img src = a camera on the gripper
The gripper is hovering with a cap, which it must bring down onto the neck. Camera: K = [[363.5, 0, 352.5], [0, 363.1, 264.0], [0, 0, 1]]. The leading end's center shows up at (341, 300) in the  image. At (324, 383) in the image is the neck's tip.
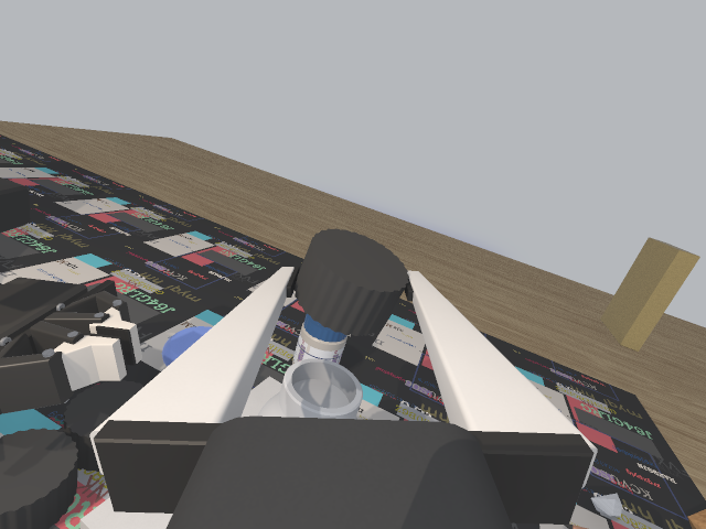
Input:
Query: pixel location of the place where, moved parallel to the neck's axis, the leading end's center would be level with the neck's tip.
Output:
(317, 376)

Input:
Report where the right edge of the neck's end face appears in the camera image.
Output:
(361, 394)

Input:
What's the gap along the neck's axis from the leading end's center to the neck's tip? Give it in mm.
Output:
49.7 mm

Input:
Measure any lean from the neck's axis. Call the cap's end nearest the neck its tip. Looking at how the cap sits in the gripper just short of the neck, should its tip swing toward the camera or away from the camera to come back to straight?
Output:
Its tip should swing 9.4° toward the camera.

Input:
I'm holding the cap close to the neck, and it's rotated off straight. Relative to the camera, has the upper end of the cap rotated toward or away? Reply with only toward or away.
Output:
toward

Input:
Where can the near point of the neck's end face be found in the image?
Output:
(316, 410)

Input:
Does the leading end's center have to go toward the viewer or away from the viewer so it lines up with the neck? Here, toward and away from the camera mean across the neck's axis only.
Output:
Toward

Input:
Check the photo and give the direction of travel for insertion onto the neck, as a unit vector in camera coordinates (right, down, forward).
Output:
[-0.27, 0.90, 0.34]

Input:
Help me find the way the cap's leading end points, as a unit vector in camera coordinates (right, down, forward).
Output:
[-0.37, 0.79, 0.48]

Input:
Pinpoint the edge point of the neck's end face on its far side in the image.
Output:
(330, 361)

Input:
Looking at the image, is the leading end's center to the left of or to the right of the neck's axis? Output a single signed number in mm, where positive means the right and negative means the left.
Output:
-4.6

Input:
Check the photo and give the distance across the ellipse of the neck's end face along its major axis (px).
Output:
78

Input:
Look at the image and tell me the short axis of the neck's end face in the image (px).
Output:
51

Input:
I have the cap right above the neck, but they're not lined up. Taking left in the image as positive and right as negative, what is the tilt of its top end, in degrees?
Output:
-7.5°

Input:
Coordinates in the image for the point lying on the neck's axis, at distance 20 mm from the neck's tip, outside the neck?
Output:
(333, 353)
